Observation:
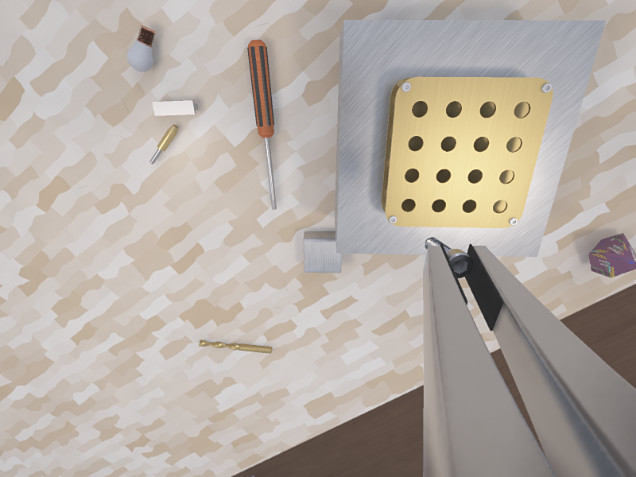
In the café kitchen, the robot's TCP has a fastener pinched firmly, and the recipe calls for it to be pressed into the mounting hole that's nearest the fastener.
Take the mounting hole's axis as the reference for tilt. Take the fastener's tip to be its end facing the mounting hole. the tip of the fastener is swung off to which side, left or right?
left
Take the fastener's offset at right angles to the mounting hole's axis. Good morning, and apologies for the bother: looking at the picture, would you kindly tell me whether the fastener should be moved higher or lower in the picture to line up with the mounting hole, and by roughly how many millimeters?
Higher, by 3 mm
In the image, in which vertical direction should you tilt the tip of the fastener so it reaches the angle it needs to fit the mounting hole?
Up
